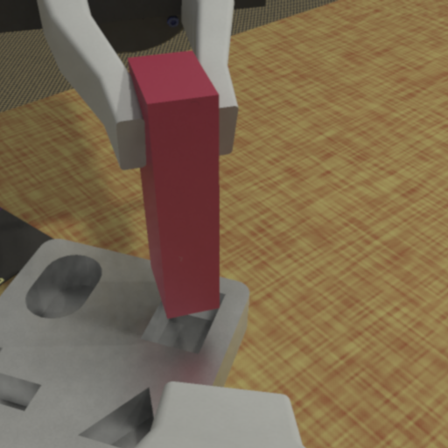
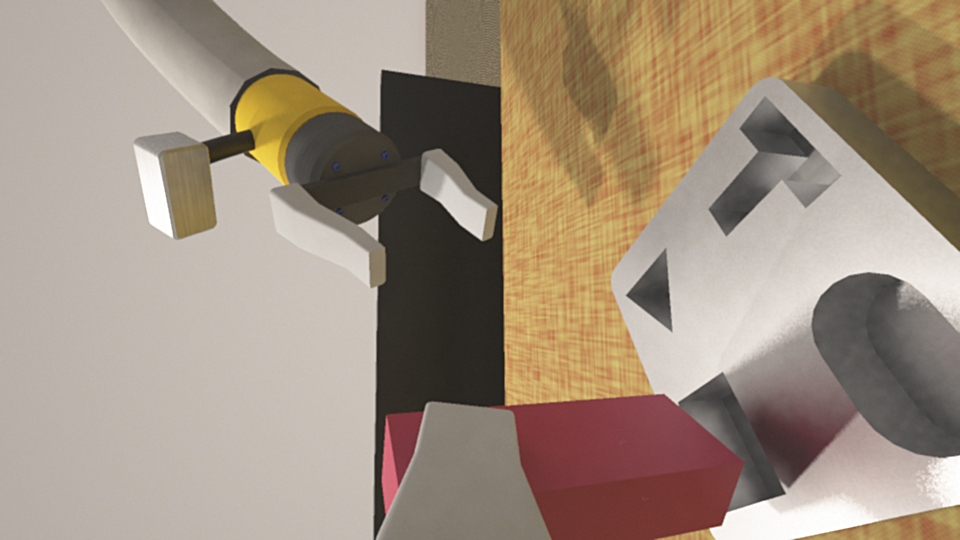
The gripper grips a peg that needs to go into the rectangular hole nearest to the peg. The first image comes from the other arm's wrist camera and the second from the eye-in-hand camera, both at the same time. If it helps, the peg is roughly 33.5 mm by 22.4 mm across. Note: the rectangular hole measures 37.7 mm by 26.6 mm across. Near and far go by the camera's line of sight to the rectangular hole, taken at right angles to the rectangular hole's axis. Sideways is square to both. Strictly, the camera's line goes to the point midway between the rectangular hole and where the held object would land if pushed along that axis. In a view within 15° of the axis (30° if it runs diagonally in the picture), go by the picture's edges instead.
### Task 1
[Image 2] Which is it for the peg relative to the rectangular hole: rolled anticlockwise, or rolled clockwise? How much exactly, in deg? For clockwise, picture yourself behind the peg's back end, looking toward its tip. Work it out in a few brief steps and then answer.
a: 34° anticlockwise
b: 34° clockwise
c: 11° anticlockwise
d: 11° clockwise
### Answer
Across its tip, its midline runs from (681, 483) to (700, 424)
Matched to the rectangular hole, that would run from (670, 464) to (713, 442)
So it's rolled about 34° anticlockwise
Answer: a
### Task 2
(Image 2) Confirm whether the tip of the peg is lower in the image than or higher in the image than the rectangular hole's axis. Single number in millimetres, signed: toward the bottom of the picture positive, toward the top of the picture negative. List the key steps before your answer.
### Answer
Tip at (690, 454), rectangular hole at (724, 441)
Gap along the axis ≈ 15.5 mm
Pushed straight in, it lands at (729, 449)
Its miss has a component of 8.6 px toward the bottom of the picture
Scale that way ≈ 3.4 px/mm
Offset = 8.6 / 3.4 = 2.5 mm
Answer: 2.5
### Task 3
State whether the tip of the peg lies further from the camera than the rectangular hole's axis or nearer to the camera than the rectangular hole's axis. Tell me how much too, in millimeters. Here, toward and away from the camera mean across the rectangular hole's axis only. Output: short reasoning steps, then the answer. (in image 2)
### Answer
Image 2: tip at (690, 454), rectangular hole at (724, 441)
Image 1: tip at (184, 286), rectangular hole at (184, 315)
Let g be the gap along the axis, d the offset away from image 2's camera, and s the offset downward in image 2
s ≈ 2.5 mm
In image 2 it looks 10.4 mm out along the axis: 0.73 g + 0.68 d - 0.01 s = 10.4
In image 1 it looks 12.6 mm out along the axis: 0.68 g - 0.42 d + 0.61 s = 12.6
Solving: g = 15.5 mm, d = -1.3 mm
Answer: 1.3 mm nearer
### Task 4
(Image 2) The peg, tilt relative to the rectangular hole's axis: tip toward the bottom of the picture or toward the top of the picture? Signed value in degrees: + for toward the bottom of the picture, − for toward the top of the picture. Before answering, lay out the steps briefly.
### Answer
Tip at (690, 454)
50 mm back along its center line: (548, 472)
If it were straight, that would be at (545, 471)
The difference has a component of 1.5 px toward the bottom of the picture
At about 3.92 px/mm, that's 1.5 / 3.92 = 0.4 mm
Its back end leans asin(0.4 / 50) = 0° that way
Answer: 0
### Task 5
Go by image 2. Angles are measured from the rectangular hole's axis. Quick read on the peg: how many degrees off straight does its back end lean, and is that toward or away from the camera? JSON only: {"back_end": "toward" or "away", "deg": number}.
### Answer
{"back_end": "toward", "deg": 2}
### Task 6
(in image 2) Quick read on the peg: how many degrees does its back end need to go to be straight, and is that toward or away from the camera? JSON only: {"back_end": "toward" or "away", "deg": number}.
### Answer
{"back_end": "away", "deg": 2}
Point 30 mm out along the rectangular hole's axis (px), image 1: (182, 266)
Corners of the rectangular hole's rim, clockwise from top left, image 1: (172, 281), (225, 294), (198, 354), (140, 338)
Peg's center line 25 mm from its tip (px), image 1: (181, 241)
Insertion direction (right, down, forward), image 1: [-0.03, 0.68, 0.73]
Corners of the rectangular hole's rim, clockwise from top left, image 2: (677, 402), (722, 371), (786, 494), (725, 513)
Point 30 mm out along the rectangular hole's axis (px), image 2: (647, 450)
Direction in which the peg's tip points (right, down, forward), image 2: [0.95, 0.03, 0.32]
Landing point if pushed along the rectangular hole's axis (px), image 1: (185, 310)
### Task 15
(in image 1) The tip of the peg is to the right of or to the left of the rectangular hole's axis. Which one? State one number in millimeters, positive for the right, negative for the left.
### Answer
0.3
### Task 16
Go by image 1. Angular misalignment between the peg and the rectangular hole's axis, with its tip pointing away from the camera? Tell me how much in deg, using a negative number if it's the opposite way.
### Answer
-1
